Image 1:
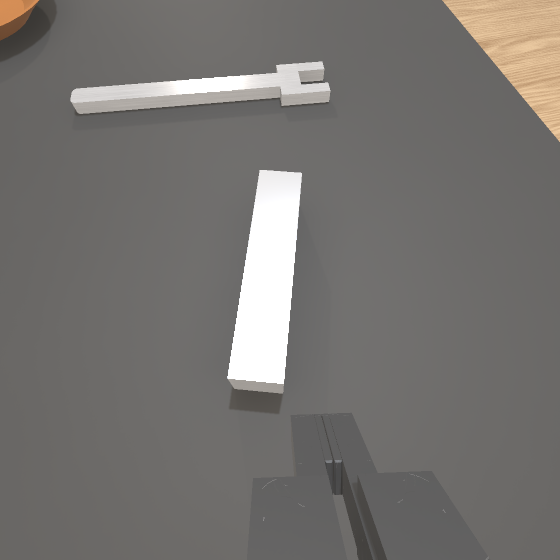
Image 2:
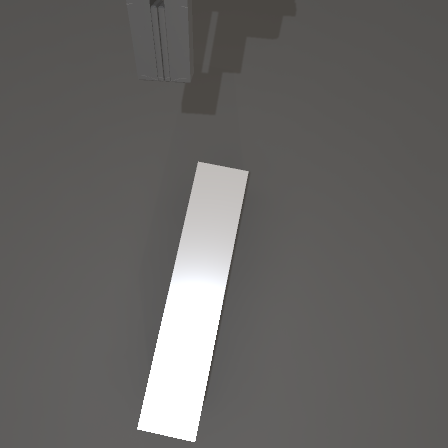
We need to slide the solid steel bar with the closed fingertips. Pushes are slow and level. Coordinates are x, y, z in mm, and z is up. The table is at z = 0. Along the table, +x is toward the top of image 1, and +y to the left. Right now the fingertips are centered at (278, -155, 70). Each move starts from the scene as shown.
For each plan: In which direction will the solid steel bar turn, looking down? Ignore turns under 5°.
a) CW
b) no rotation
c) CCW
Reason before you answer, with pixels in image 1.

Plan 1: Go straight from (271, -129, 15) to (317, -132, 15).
Center of mass: (270, 273)
Path: (258, 450) to (264, 355)
The line of the push goes through the center of mass.
That leaves almost no lever to turn it.
Answer: b

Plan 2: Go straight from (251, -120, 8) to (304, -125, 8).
Center of mass: (270, 273)
Path: (237, 495) to (251, 381)
Looking along the push, its line passes 4 mm left of the center of mass.
That leaves almost no lever to turn it.
Answer: b
